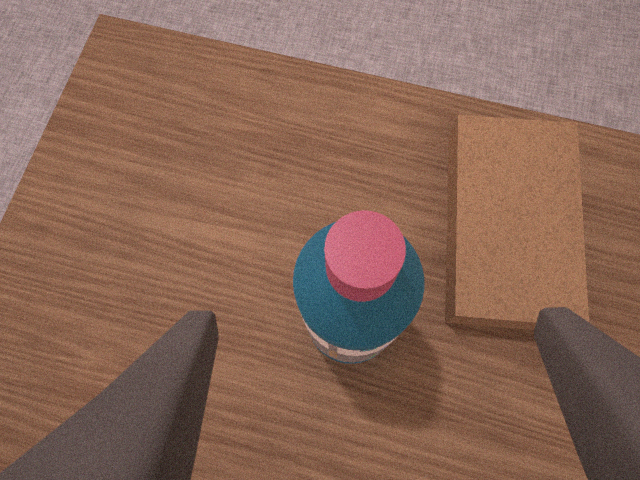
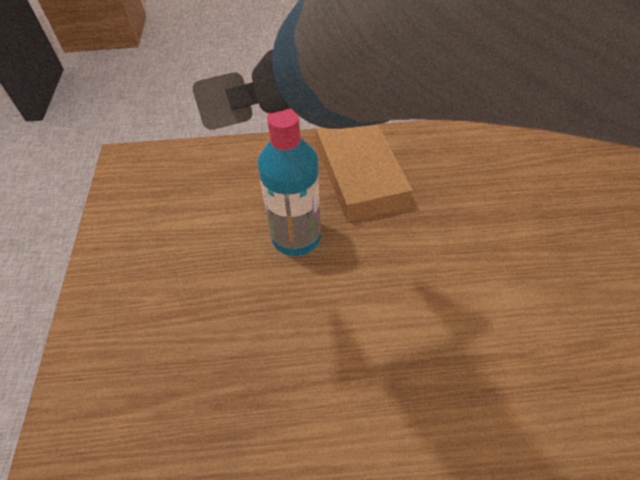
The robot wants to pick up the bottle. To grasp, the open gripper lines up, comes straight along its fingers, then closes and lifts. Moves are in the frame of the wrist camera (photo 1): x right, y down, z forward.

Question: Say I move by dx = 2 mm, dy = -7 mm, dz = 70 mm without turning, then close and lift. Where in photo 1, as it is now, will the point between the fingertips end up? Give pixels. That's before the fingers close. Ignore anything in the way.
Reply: [361, 274]

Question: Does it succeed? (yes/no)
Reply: yes

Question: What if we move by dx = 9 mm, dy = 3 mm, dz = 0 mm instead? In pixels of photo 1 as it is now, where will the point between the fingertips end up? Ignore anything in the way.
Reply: [411, 336]

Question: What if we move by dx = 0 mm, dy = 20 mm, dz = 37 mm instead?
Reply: [364, 369]
